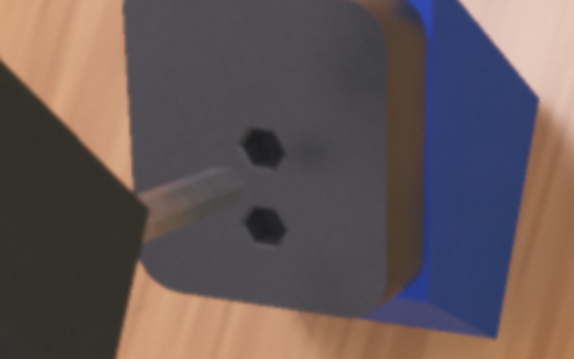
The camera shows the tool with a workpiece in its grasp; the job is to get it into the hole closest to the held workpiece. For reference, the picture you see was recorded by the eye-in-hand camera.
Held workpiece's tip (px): [227, 184]
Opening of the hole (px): [261, 150]
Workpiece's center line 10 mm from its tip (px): [171, 206]
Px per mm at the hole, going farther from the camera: 9.3
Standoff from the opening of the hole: 8 mm
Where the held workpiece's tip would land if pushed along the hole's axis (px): [268, 168]
